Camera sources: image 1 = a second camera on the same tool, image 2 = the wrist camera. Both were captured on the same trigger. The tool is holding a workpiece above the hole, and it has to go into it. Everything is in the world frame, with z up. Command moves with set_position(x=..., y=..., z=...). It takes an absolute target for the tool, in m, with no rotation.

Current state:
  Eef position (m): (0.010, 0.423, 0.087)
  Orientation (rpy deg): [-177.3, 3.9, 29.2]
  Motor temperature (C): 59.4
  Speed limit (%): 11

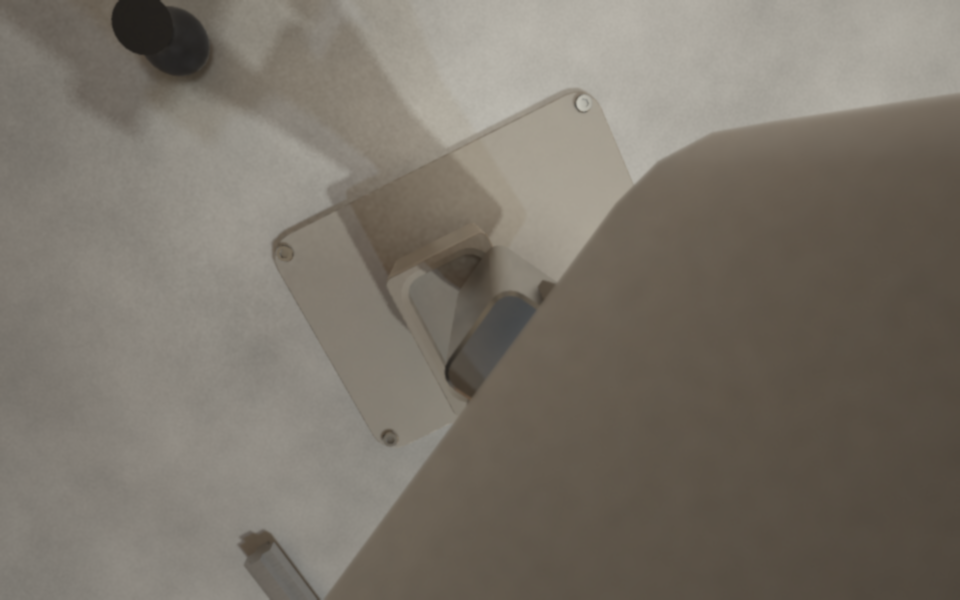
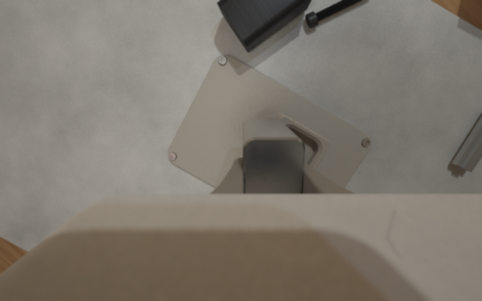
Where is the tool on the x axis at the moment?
0.010 m
